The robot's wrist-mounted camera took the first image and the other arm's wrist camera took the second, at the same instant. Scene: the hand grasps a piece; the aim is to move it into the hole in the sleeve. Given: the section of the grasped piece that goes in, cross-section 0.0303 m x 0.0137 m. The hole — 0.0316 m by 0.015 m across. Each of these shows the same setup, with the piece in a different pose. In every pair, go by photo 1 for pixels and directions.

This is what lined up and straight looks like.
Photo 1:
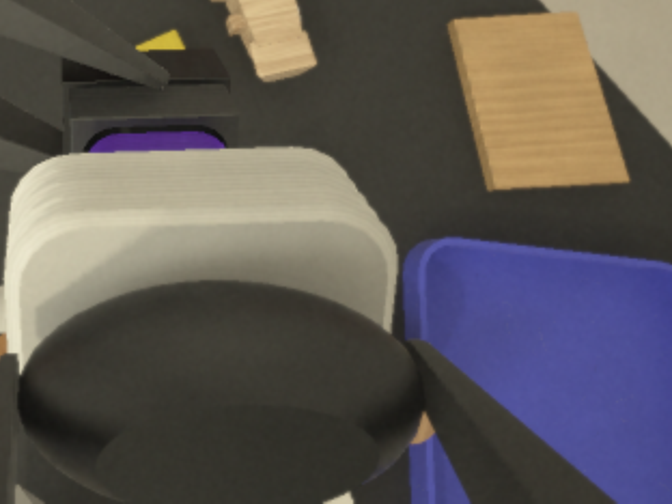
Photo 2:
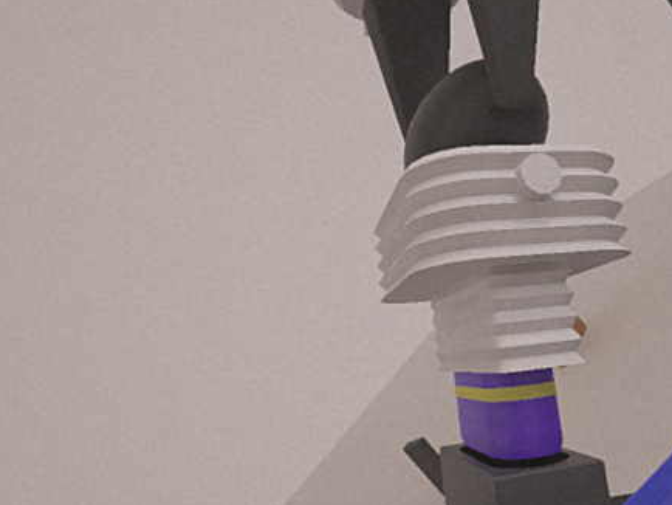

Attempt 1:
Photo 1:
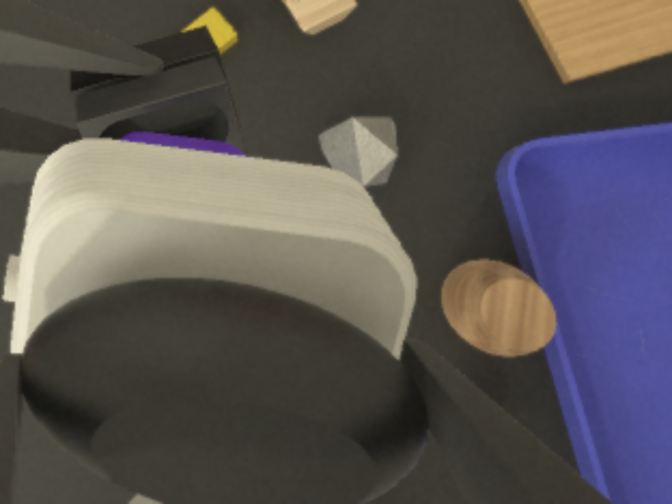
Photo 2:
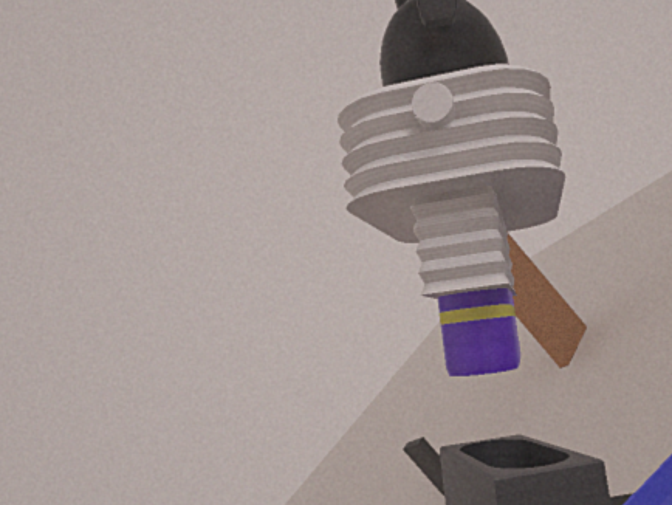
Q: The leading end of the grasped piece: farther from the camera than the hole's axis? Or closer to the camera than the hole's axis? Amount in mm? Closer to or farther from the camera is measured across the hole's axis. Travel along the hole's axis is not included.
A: 1.8 mm closer

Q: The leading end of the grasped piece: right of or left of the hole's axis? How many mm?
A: 2.1 mm right

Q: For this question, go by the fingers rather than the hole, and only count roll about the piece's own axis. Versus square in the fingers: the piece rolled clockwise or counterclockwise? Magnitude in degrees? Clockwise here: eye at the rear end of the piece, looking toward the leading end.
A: 7.9° clockwise

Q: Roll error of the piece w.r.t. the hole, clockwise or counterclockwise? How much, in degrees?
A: 24.2° clockwise
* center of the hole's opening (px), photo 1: (162, 138)
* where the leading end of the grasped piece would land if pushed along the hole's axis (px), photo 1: (169, 130)
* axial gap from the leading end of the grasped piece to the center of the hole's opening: 16.0 mm

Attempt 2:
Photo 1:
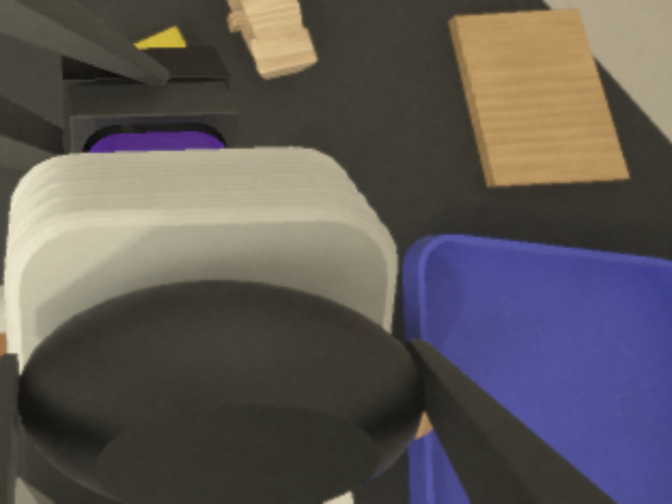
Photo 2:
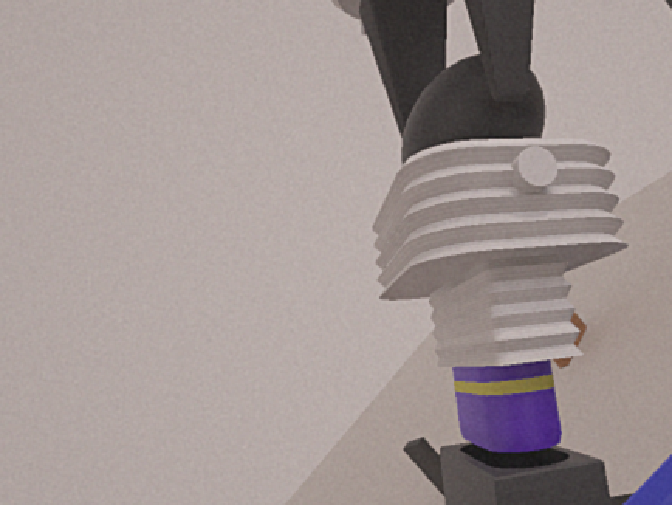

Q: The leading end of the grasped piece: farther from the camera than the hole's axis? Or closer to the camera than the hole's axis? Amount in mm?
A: 0.0 mm

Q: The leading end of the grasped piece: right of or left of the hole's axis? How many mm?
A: 0.0 mm

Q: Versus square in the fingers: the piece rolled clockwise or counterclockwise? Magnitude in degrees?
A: 0.0°

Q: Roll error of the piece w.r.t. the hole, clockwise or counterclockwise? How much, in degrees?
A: 0.0°
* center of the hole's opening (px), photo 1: (154, 155)
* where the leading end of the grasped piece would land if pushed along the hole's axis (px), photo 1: (154, 155)
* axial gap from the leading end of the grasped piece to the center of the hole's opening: 2.3 mm

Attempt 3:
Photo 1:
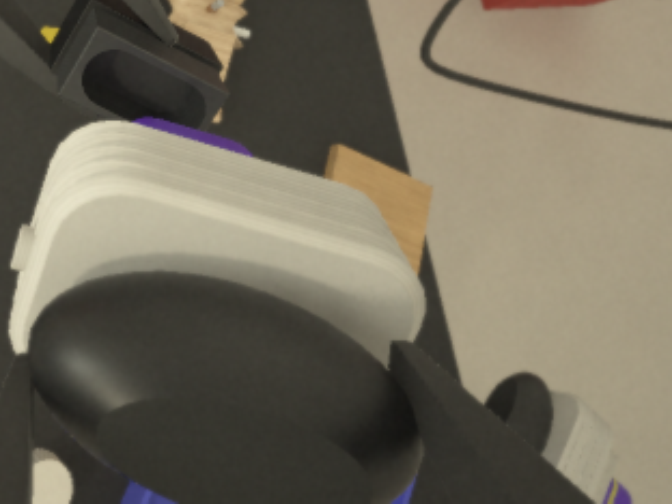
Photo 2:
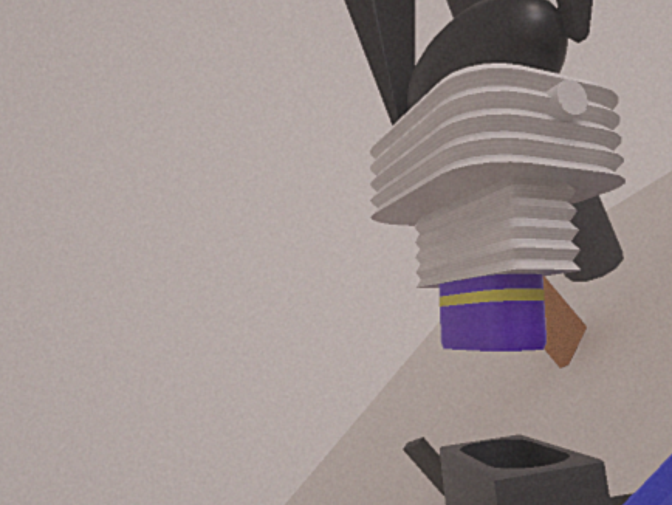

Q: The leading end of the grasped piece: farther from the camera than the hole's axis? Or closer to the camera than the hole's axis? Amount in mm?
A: 6.9 mm farther

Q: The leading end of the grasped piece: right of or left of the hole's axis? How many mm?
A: 4.3 mm right

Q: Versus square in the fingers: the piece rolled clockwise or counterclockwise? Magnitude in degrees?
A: 17.3° clockwise

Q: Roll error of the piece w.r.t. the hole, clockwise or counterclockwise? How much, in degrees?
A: 12.6° counterclockwise
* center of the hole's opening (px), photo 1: (144, 95)
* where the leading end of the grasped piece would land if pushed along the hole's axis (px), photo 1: (170, 114)
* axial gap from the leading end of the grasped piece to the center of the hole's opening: 19.7 mm

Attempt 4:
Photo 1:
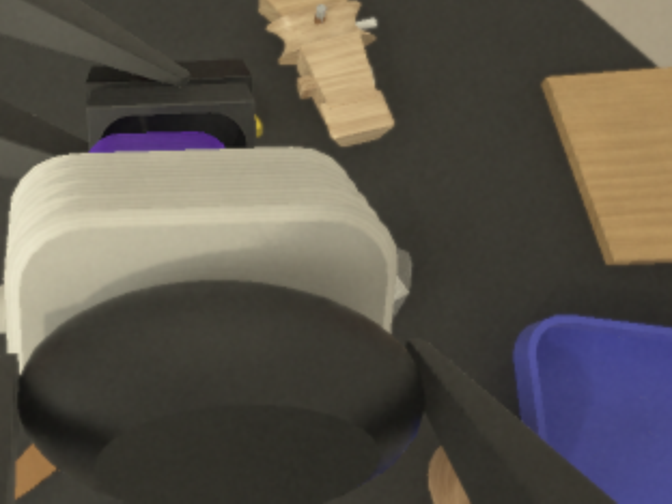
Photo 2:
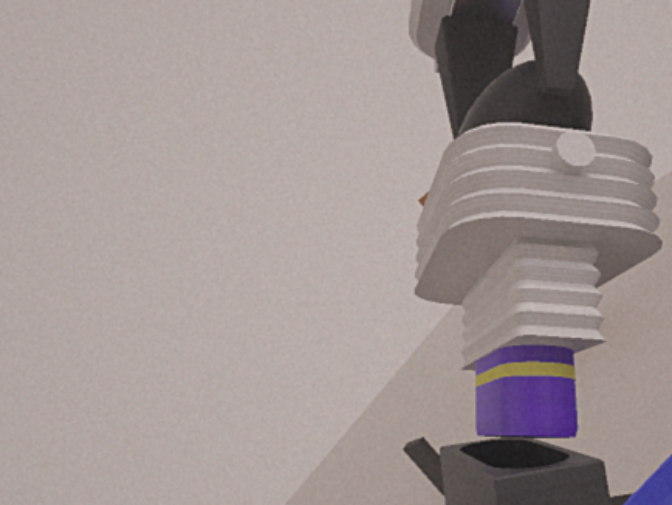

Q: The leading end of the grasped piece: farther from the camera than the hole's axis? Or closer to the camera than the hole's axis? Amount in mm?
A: 1.7 mm farther

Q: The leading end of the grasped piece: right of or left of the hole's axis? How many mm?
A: 3.5 mm left

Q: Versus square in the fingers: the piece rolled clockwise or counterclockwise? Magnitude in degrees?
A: 0.0°

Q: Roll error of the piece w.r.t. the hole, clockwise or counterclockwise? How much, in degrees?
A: 3.3° clockwise
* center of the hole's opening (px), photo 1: (172, 147)
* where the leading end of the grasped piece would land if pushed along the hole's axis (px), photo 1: (155, 155)
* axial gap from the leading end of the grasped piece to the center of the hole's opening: 3.0 mm

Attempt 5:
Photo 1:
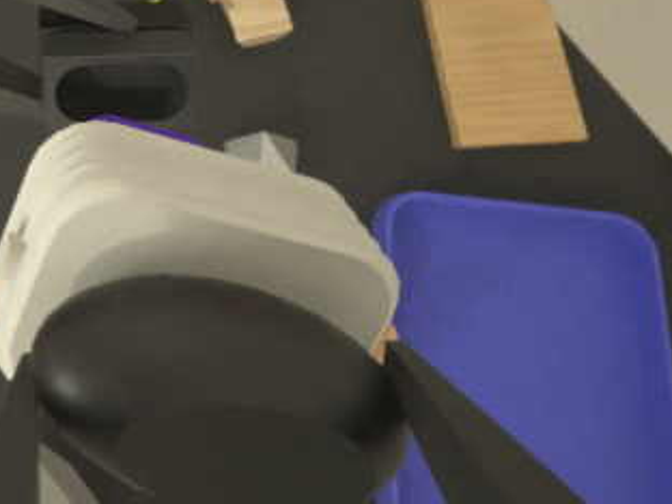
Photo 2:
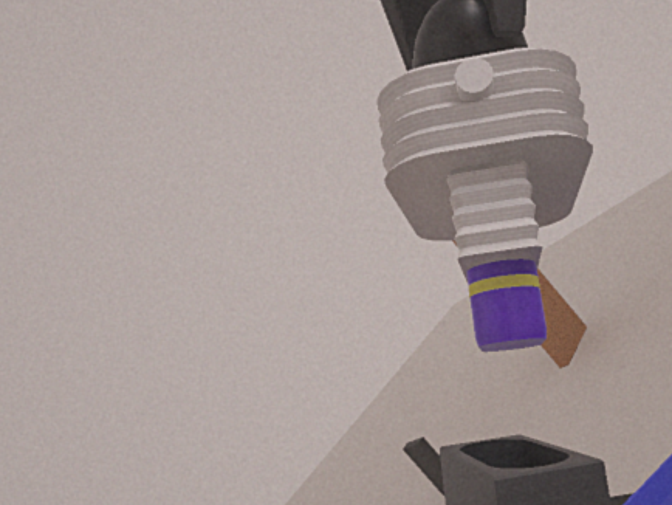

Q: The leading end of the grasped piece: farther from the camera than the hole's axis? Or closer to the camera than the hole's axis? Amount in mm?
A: 4.7 mm farther

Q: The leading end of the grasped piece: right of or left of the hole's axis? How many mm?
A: 1.4 mm right

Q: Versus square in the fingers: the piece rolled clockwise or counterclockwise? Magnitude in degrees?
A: 20.8° clockwise

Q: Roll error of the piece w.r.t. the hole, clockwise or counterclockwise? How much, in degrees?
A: 20.8° clockwise
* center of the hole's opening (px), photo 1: (121, 93)
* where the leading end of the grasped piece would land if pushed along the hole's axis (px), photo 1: (131, 110)
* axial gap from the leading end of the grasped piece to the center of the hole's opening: 19.9 mm
